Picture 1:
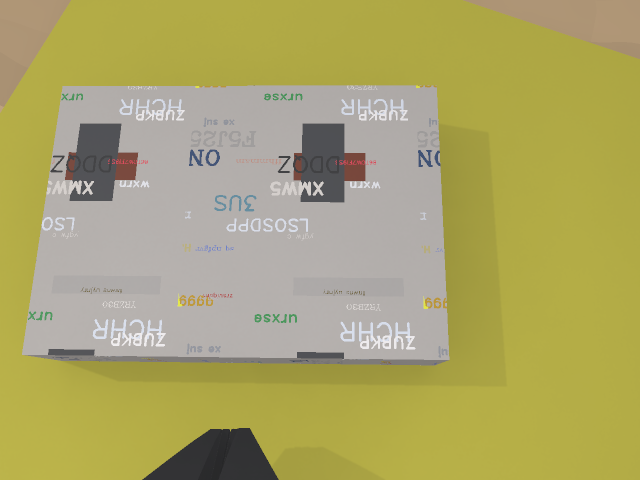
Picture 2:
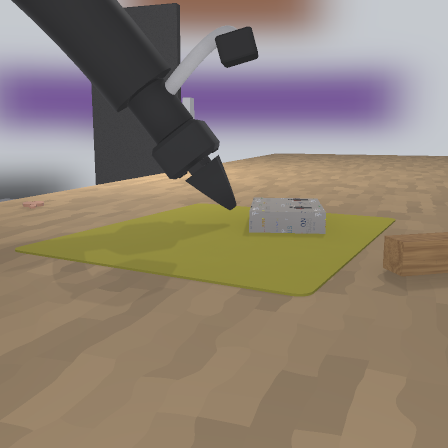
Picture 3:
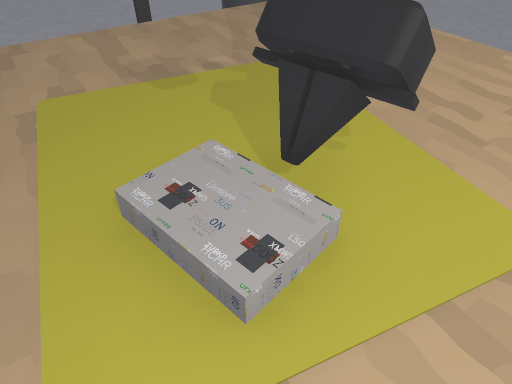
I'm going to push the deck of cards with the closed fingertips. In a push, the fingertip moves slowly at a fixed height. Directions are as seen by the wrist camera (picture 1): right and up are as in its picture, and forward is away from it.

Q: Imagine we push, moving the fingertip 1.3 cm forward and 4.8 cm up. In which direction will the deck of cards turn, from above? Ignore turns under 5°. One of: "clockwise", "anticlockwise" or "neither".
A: neither
